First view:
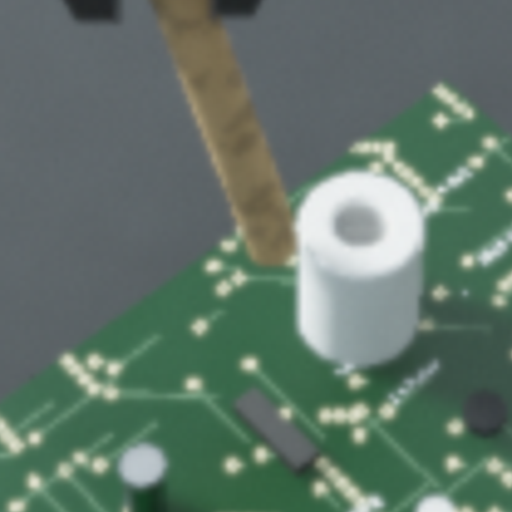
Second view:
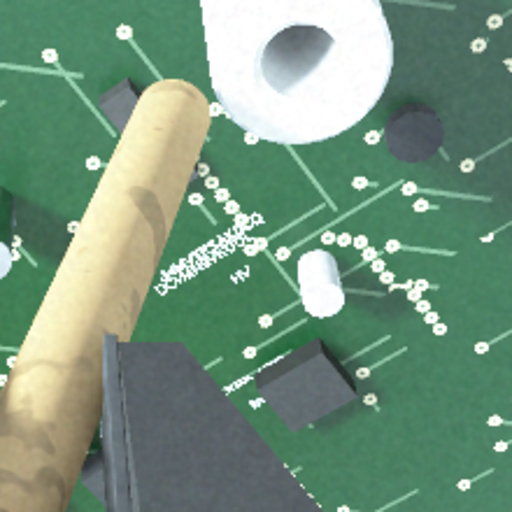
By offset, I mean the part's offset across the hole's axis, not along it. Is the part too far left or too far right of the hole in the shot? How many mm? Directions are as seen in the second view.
Left, 9.2 mm

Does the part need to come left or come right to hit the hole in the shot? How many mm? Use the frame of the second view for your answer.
Right, 9.2 mm

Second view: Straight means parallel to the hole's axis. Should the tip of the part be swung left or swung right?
It should be swung left.

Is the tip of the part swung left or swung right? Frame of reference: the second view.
It's swung right.

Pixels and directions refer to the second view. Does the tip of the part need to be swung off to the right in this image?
No.

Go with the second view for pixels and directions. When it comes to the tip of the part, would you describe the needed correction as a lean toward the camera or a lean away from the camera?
Toward

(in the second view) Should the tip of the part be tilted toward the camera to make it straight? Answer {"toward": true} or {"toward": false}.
{"toward": true}

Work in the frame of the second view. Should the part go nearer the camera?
Yes

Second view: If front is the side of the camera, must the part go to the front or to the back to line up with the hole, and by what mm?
To the front, 1.2 mm.
